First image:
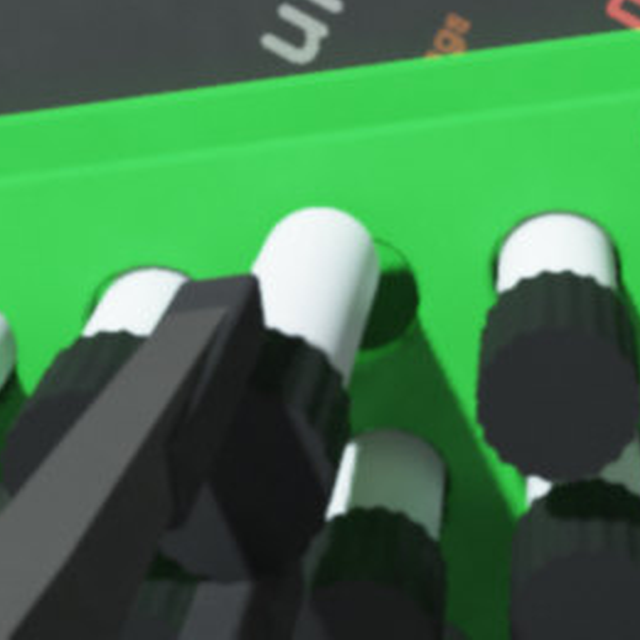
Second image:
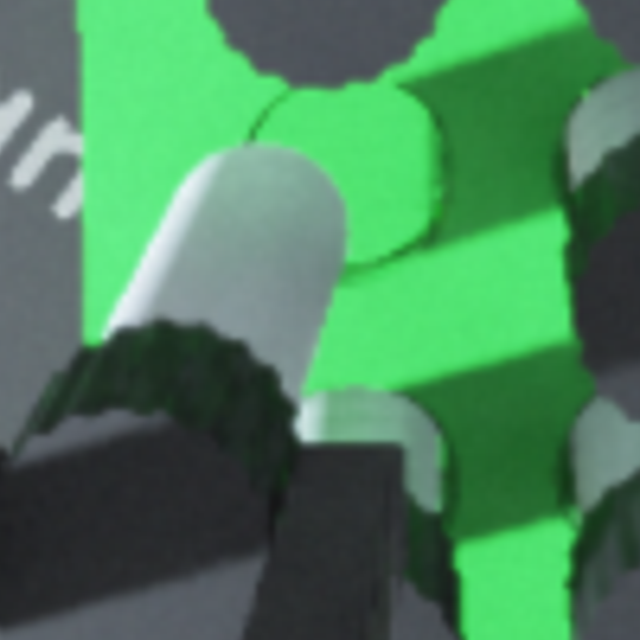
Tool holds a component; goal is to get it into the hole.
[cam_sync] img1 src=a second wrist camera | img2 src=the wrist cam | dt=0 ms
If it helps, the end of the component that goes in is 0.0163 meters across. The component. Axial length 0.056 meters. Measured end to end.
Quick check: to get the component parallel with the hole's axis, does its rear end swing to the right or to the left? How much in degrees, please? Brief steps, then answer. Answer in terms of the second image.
Tip at (262, 227)
50 mm back along its center line: (143, 512)
If it were straight, that would be at (209, 514)
The difference has a component of 65.8 px to the left
At about 14.56 px/mm, that's 65.8 / 14.56 = 4.5 mm
Its rear end leans asin(4.5 / 50) = 5° that way, so its tip points to the right
Final answer: right, 5°

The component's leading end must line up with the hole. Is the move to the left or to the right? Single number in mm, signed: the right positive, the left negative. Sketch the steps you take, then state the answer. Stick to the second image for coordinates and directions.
Tip at (262, 227), hole at (347, 179)
Gap along the axis ≈ 2.6 mm
Pushed straight in, it lands at (264, 216)
Its miss has a component of 77.0 px to the left
Scale that way ≈ 10.89 px/mm
Offset = 77.0 / 10.89 = 7.1 mm
Final answer: 7.1

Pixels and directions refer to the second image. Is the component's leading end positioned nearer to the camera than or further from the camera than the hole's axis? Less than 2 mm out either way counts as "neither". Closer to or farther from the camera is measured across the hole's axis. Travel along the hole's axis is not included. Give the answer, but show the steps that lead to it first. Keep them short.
The second image: tip at (262, 227), hole at (347, 179)
The first image: tip at (321, 264), hole at (354, 303)
Let g be the gap along the axis, d the offset away from the second image's camera, and s the offset to the right in the second image
s ≈ -7.1 mm
In the second image it looks 4.6 mm out along the axis: 0.36 g + 0.93 d + 0.04 s = 4.6
In the first image it looks -3.9 mm out along the axis: 0.49 g + 0.21 d + 0.85 s = -3.9
Solving: g = 2.5 mm, d = 4.3 mm
Final answer: further
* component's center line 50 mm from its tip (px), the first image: (246, 453)
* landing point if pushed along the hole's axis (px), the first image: (324, 255)

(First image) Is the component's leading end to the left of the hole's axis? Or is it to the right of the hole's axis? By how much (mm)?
left, 5.9 mm

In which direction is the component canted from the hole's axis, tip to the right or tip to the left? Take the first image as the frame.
right
